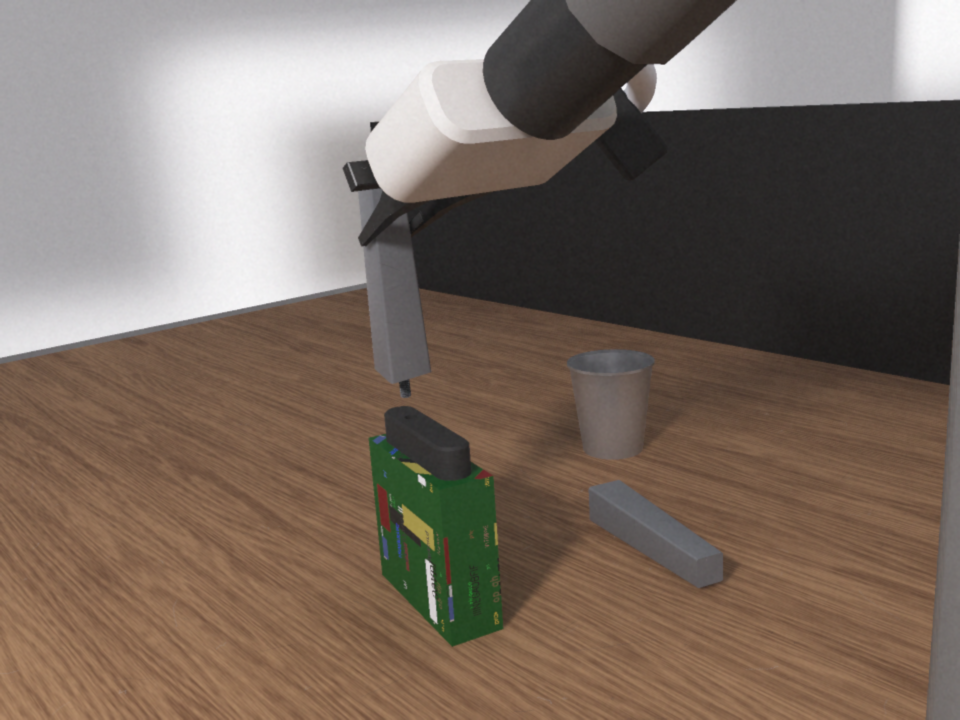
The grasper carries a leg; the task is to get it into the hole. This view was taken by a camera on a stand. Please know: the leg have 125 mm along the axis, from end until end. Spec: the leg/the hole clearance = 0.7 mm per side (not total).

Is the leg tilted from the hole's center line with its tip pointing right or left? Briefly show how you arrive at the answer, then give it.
Tip at (406, 395)
50 mm back along its center line: (395, 310)
If it were straight, that would be at (398, 305)
The difference has a component of 2.8 px left
At about 1.91 px/mm, that's 2.8 / 1.91 = 1.5 mm
Its top leans asin(1.5 / 50) = 2° that way, so its tip points right
Final answer: Right
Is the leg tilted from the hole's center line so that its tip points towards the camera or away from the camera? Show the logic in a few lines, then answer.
If it were straight, the leg would be seen about 73° from end-on
It's seen about 63° from end-on
Its top leans 73 - 63 = 10° towards the camera, so its tip points away from the camera
Final answer: Away
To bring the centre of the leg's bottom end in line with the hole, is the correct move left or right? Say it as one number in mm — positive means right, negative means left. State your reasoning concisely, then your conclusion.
Tip at (406, 395), hole at (411, 416)
Gap along the axis ≈ 11.2 mm
Pushed straight in, it lands at (407, 415)
Its miss has a component of 3.3 px left
Scale that way ≈ 1.84 px/mm
Offset = 3.3 / 1.84 = 1.8 mm
Final answer: 1.8
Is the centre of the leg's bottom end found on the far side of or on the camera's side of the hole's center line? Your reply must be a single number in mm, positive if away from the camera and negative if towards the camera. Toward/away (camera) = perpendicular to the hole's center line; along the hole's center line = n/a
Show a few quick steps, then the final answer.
Tip at (406, 395), hole at (411, 416)
Gap along the axis ≈ 11.2 mm
Pushed straight in, it lands at (407, 415)
Its miss has a component of 2.0 px away from the camera
Scale that way ≈ 0.58 px/mm
Offset = 2.0 / 0.58 = 3.4 mm
Final answer: 3.4
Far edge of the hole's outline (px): (411, 414)
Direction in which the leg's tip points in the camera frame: [0.08, 0.90, 0.43]
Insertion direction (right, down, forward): [0.06, 0.96, 0.27]
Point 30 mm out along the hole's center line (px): (406, 363)
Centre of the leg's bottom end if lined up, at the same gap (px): (409, 397)
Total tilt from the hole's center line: 10 degrees
